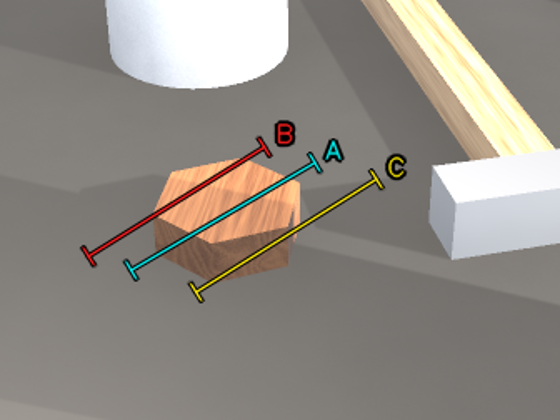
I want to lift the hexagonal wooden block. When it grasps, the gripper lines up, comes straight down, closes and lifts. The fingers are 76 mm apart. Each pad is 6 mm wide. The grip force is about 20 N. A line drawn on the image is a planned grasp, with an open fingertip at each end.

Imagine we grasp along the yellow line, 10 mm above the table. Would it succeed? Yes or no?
No
